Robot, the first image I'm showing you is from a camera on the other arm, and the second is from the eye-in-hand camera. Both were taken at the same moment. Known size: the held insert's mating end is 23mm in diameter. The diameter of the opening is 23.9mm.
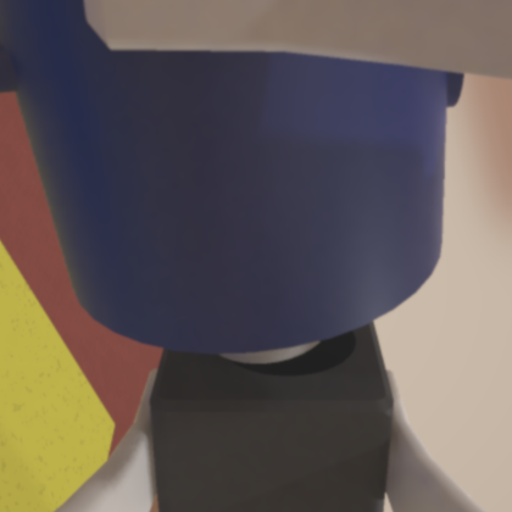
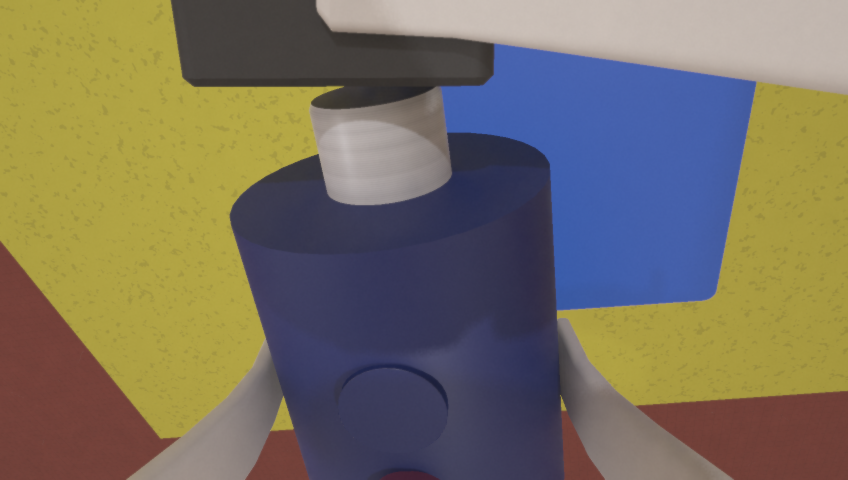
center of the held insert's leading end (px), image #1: (266, 322)
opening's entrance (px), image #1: (286, 337)
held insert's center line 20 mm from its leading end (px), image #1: (253, 218)
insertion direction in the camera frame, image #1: [-0.01, 0.90, 0.43]
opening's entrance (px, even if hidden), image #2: (371, 76)
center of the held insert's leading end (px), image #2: (374, 91)
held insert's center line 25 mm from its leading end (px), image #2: (397, 223)
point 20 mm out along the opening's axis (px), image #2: (376, 194)
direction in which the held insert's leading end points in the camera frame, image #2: [-0.14, -0.89, -0.43]
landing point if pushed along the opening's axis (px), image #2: (373, 75)
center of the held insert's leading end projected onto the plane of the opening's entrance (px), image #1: (266, 336)
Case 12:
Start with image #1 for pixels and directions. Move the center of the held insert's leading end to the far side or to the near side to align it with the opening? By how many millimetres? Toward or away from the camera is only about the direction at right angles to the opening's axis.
0.3 mm to the near side
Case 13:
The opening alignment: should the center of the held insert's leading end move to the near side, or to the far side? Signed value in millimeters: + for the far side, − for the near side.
-0.3
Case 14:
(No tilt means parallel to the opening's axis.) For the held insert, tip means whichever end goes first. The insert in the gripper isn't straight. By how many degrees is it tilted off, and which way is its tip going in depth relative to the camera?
7°, tip away from the camera
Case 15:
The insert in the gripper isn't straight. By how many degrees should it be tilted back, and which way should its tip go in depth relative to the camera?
7°, tip toward the camera
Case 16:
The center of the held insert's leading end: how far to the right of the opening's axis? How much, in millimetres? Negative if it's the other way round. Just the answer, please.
-3.4
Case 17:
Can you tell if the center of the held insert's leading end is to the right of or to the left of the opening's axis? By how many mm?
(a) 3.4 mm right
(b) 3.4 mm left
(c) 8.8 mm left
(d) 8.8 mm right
b
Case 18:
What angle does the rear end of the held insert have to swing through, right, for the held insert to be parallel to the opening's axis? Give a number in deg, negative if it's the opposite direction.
6
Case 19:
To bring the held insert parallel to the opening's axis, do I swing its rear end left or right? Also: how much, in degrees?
6° right
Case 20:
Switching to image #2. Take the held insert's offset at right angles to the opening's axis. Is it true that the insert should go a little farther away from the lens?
No
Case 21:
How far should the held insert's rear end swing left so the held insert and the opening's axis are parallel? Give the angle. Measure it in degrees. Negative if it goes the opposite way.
8
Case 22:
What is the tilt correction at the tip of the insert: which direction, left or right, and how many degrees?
Right, 8°
